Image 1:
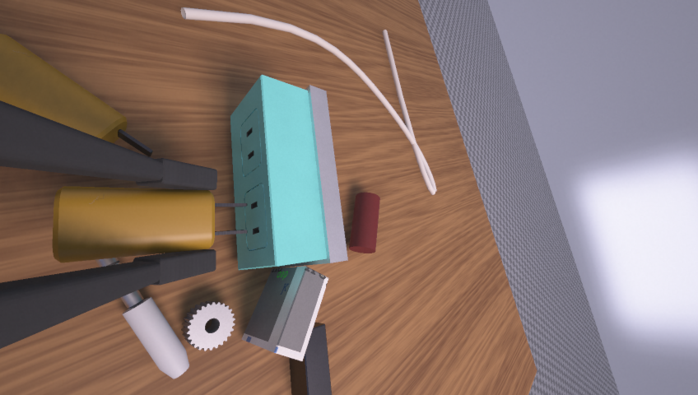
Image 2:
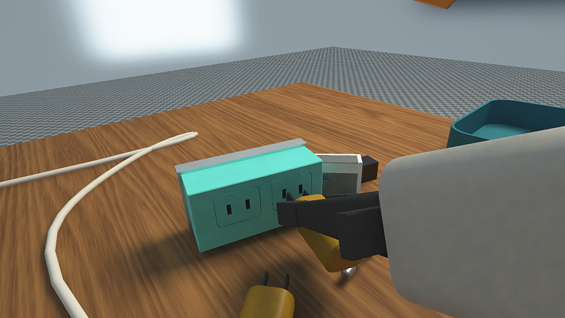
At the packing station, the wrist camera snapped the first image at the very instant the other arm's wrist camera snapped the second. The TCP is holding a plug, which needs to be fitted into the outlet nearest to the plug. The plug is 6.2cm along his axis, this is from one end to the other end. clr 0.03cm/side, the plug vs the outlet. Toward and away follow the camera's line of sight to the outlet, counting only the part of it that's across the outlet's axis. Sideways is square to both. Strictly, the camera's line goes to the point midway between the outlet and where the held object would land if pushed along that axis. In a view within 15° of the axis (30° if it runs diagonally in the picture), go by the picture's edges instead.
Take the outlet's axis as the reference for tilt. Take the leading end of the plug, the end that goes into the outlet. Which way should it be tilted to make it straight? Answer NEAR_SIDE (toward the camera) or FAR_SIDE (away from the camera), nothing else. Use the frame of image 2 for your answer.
FAR_SIDE

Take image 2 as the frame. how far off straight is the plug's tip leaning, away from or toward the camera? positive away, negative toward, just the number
-3°

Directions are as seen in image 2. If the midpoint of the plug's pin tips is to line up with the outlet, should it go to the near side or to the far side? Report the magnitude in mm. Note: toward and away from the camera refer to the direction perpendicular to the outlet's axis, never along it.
0 mm

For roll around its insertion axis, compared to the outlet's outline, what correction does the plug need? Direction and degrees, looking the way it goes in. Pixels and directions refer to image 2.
Counterclockwise 10°
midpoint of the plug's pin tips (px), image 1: [245, 218]
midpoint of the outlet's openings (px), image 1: [254, 217]
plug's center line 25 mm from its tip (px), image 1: [185, 220]
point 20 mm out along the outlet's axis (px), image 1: [211, 218]
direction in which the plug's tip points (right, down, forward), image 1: [0.78, 0.01, 0.63]
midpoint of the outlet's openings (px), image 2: [292, 191]
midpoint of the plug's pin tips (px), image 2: [295, 194]
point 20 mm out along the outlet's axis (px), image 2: [306, 206]
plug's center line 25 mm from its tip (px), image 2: [313, 216]
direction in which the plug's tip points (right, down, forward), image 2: [-0.42, -0.45, 0.79]
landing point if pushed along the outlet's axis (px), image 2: [292, 191]
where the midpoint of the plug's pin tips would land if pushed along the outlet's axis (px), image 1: [255, 217]
